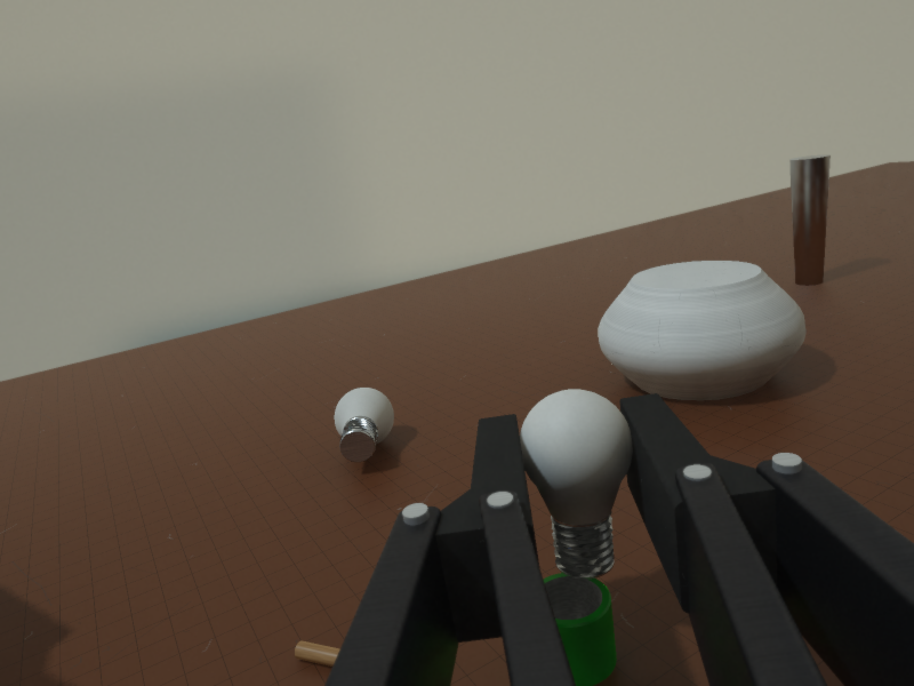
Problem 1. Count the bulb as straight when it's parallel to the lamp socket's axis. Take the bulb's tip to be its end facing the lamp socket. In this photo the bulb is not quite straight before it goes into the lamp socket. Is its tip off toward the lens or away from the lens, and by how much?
Toward the lens, 3°
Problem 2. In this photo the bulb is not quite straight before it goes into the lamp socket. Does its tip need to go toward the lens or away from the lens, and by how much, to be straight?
Away from the lens, 3°
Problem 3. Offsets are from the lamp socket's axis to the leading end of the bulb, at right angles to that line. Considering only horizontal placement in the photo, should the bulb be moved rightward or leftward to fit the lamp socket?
It should be moved leftward.
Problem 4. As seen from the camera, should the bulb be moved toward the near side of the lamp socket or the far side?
near
